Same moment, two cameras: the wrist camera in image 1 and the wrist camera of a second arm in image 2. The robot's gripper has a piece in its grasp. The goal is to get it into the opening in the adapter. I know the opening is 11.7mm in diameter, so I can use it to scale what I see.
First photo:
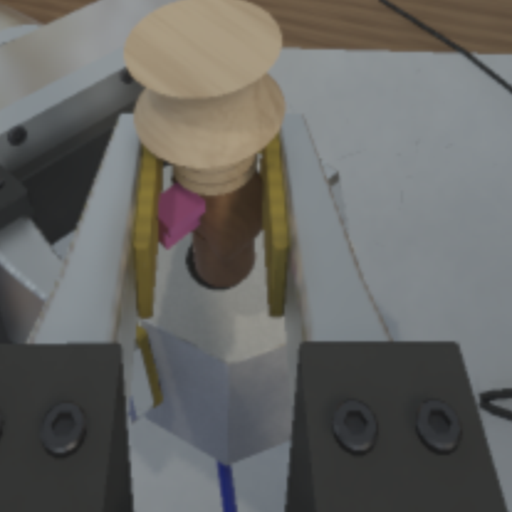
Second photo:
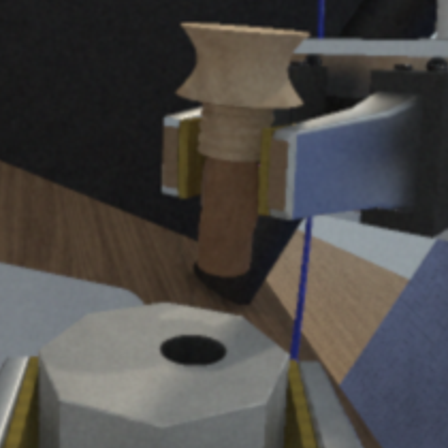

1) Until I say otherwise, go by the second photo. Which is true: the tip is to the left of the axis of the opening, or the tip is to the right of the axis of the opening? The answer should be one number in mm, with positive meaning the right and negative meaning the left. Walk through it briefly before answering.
Tip at [222, 265], opening at [193, 349]
Gap along the axis ≈ 14.0 mm
Pushed straight in, it lands at [220, 330]
Its miss has a component of 26.7 px to the right
Scale that way ≈ 5.02 px/mm
Offset = 26.7 / 5.02 = 5.3 mm
=> 5.3

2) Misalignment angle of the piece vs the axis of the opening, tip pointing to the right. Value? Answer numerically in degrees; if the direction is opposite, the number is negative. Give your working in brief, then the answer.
Tip at [222, 265]
30 mm back along its center line: [236, 120]
If it were straight, that would be at [228, 118]
The difference has a component of 7.8 px to the right
At about 5.18 px/mm, that's 7.8 / 5.18 = 1.5 mm
Its tail end leans asin(1.5 / 30) = 3° that way, so its tip points to the left
=> -3

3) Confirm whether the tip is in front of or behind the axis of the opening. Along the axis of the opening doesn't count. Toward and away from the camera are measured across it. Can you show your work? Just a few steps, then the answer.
The second photo: tip at [222, 265], opening at [193, 349]
The first photo: tip at [225, 260], opening at [218, 258]
Let g be the gap along the axis, d the offset away from the second photo's camera, and s the offset to the right in the second photo
s ≈ 5.3 mm
In the second photo it looks 16.5 mm out along the axis: 0.89 g + 0.45 d - 0.01 s = 16.5
In the first photo it looks -0.2 mm out along the axis: 0.59 g - 0.64 d - 0.49 s = -0.2
Solving: g = 14.0 mm, d = 9.1 mm
=> behind

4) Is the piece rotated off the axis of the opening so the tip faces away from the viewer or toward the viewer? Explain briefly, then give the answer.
If it were straight, the piece would be seen about 71° from end-on
It's seen about 67° from end-on
Its tail end leans 71 - 67 = 4° toward the viewer, so its tip points away from the viewer
=> away
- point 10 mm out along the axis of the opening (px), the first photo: [219, 223]
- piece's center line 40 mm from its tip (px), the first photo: [206, 80]
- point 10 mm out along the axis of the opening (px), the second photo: [194, 300]
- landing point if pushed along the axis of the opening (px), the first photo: [224, 311]

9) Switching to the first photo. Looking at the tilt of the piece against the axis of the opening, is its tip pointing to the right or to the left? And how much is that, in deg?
right, 5°

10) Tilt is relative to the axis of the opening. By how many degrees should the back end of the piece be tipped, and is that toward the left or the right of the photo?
5°, toward the right.
